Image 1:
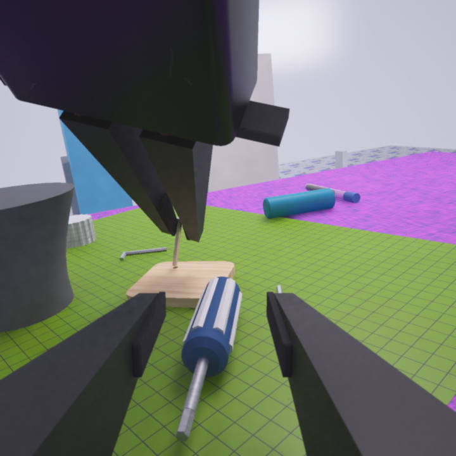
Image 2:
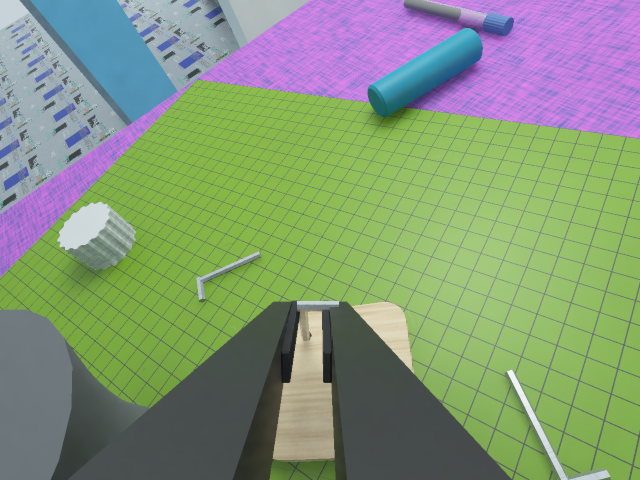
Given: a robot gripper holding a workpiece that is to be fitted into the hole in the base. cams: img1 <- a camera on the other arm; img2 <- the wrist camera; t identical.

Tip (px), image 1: (174, 265)
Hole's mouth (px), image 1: (175, 267)
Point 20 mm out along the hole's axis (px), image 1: (171, 238)
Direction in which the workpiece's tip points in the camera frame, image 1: [-0.16, 0.89, 0.43]
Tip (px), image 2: (305, 337)
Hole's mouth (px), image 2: (306, 335)
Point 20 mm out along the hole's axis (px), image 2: (289, 315)
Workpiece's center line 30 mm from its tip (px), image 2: (302, 310)
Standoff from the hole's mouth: 2 mm
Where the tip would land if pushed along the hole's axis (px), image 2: (307, 339)
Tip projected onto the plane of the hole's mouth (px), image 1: (174, 268)
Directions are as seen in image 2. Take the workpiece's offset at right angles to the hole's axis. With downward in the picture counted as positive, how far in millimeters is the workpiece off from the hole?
+1 mm
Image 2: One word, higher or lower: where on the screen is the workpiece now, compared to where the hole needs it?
lower
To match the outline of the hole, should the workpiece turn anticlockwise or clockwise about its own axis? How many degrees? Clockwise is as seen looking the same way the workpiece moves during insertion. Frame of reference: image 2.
Unclear from this view: somewhere between 19° clockwise and 12° anticlockwise. I'd look again from closer, or from another side.
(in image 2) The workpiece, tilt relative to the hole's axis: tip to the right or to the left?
Left
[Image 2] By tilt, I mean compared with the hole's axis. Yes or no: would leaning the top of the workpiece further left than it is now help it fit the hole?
yes
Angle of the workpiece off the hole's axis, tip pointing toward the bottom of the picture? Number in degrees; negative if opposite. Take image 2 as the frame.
-5
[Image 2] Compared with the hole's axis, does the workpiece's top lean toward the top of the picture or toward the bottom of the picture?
Down
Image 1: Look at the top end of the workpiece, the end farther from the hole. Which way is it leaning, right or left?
Right
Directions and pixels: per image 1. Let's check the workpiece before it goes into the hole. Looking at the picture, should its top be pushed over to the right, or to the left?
Left
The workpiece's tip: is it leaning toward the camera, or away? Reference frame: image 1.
away
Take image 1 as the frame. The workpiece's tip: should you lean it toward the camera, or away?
toward
